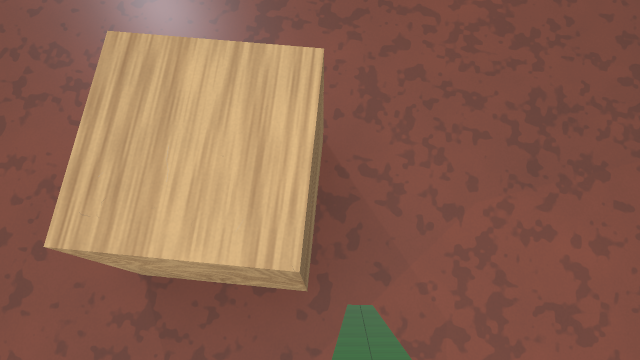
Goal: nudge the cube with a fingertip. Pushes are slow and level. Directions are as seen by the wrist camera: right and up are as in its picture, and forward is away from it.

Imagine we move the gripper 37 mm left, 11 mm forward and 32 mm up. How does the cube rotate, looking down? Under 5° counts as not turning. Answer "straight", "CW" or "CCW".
CW

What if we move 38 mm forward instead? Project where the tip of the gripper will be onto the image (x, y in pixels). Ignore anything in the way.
(349, 283)

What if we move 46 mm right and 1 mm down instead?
(534, 320)

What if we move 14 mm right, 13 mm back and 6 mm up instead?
(425, 308)

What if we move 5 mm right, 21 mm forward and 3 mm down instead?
(367, 306)

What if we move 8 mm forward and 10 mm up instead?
(356, 274)

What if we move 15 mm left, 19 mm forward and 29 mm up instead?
(303, 204)
